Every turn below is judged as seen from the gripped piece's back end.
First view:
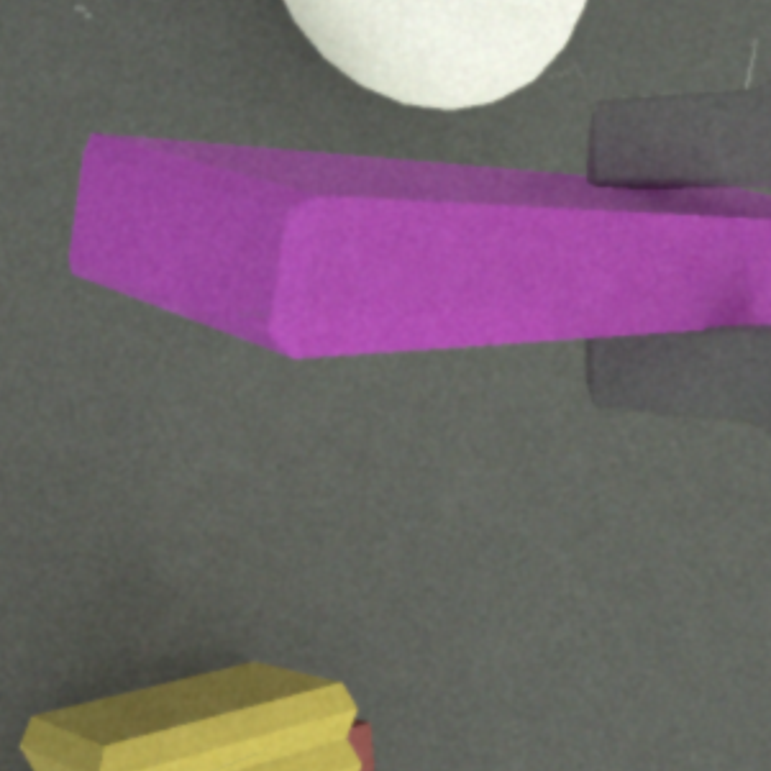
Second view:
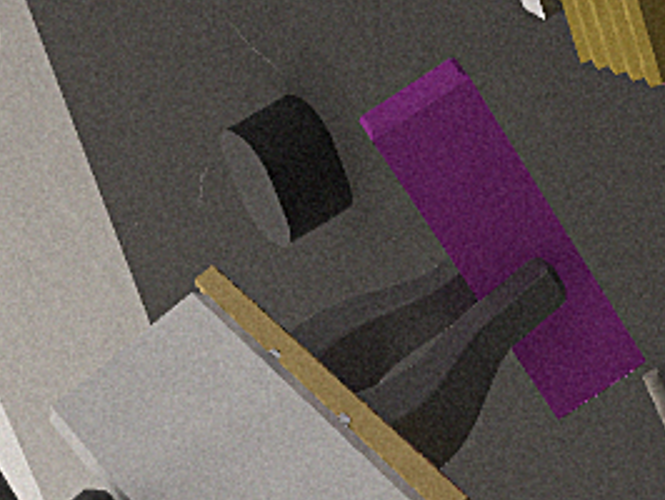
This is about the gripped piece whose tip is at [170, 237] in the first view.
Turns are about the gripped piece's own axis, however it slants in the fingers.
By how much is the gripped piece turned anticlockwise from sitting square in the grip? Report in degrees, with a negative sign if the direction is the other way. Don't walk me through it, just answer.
11
